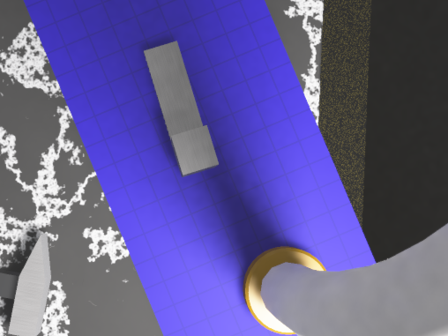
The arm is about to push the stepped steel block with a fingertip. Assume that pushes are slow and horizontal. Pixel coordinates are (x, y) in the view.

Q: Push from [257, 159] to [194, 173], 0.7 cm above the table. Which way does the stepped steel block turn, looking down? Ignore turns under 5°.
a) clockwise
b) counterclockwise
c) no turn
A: a
